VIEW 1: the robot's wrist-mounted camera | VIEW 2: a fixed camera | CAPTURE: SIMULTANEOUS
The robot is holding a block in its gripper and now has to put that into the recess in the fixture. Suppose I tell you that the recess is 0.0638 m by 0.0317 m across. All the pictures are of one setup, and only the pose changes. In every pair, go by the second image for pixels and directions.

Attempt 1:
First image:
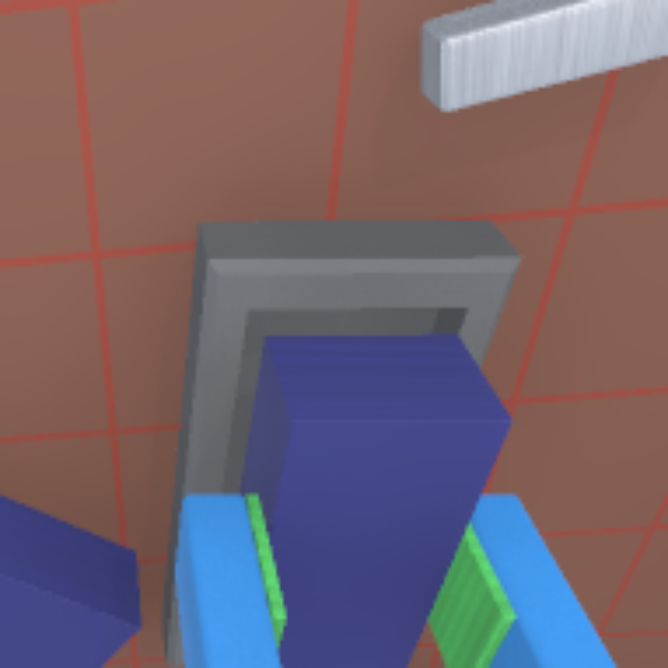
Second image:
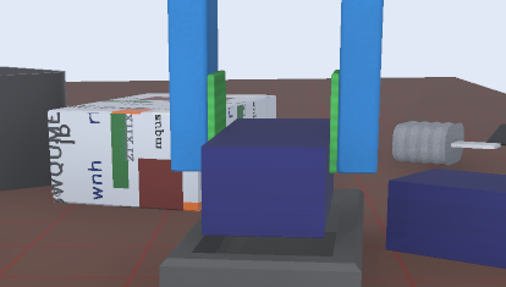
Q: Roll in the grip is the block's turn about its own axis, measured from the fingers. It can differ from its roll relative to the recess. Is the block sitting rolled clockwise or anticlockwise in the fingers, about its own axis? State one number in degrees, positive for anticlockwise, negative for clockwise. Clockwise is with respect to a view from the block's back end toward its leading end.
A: 0
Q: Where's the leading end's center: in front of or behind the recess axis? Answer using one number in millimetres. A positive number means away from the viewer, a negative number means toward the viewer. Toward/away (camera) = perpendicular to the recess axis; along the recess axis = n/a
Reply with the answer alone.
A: 0.0
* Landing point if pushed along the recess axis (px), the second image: [274, 225]

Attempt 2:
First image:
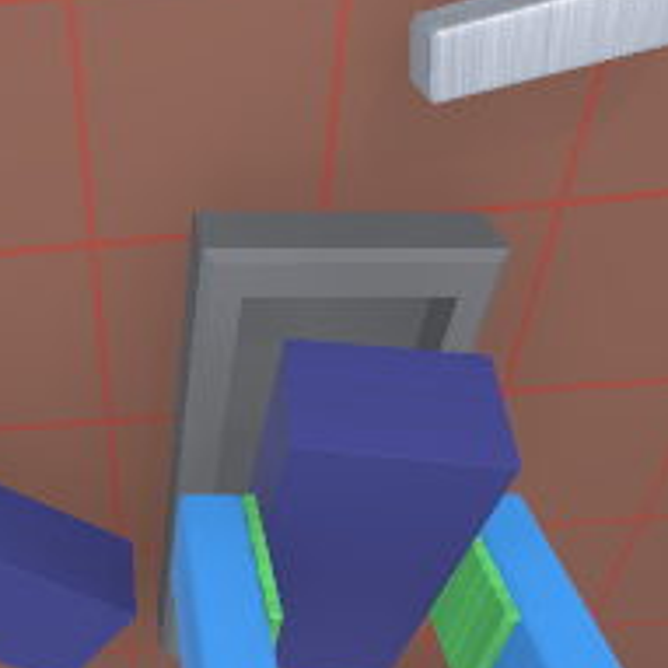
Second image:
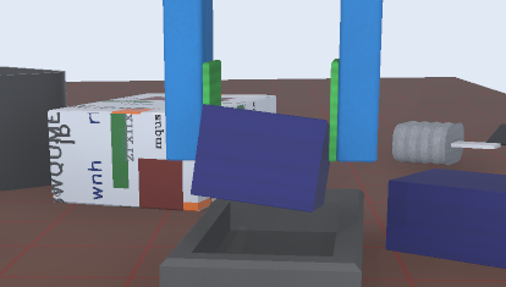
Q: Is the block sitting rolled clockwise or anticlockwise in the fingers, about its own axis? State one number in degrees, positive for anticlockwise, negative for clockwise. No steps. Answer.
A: 0
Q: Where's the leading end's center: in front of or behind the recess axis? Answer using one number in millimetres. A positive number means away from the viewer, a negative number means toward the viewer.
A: -1.3
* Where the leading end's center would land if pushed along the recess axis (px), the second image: [264, 226]

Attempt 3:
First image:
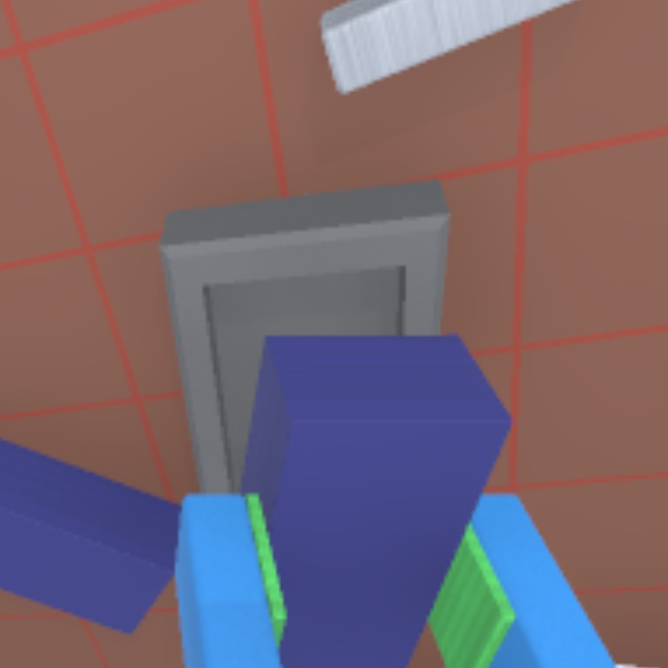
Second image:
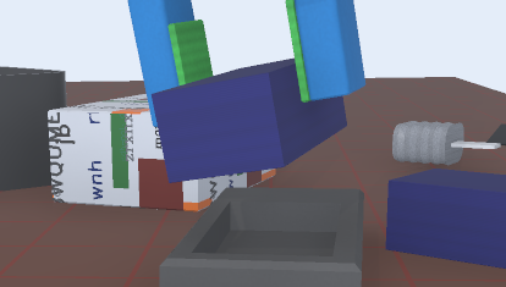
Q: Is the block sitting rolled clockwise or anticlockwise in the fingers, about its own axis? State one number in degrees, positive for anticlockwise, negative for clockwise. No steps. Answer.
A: 0
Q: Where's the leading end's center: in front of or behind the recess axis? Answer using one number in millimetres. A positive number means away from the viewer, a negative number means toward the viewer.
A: -2.4
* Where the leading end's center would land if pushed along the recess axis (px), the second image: [265, 227]

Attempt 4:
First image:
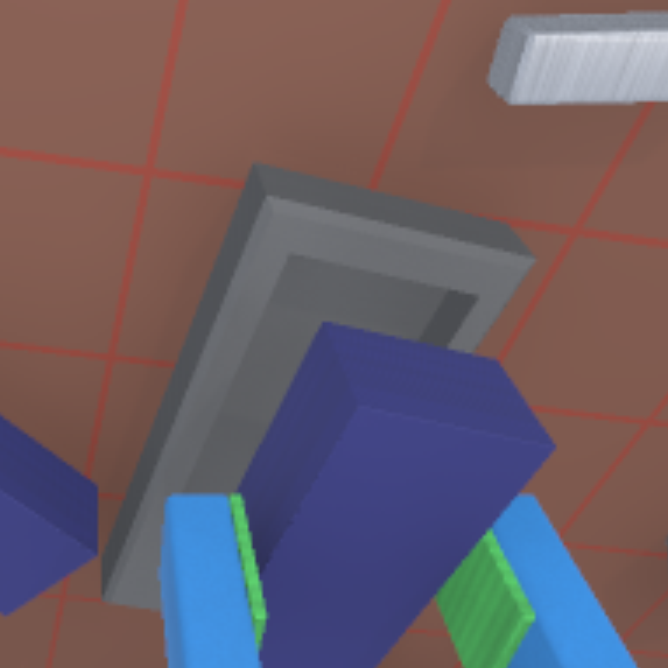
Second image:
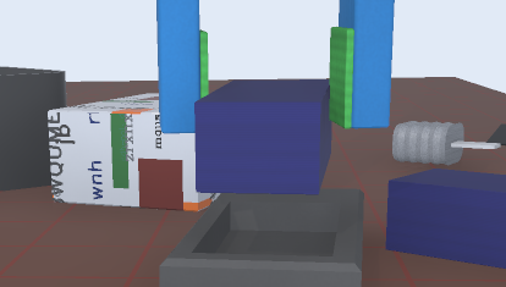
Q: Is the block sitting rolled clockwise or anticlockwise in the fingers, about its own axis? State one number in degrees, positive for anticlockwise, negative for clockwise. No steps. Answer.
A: -14
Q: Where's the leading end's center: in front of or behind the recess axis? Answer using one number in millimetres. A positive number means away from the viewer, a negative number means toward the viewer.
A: 0.8
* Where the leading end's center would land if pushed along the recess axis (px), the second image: [270, 224]

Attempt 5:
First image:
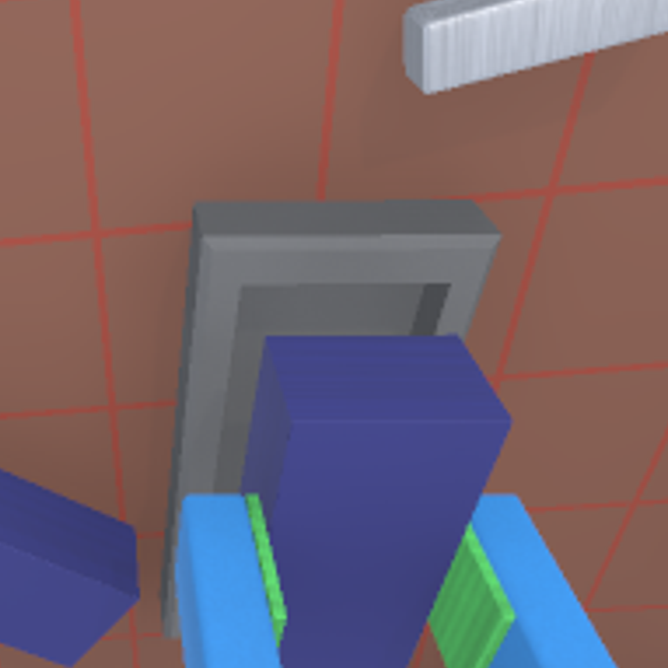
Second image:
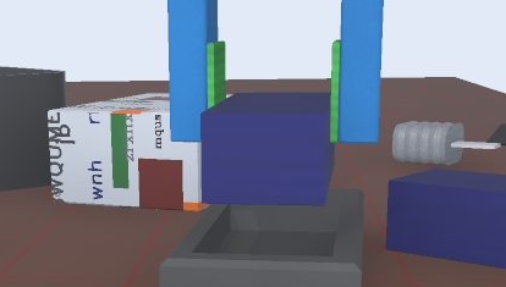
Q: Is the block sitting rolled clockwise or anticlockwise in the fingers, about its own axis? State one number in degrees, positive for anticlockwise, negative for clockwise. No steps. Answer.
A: 0
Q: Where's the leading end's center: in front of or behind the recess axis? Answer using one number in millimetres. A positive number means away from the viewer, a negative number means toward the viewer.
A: 0.0
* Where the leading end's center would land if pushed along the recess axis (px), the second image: [274, 225]
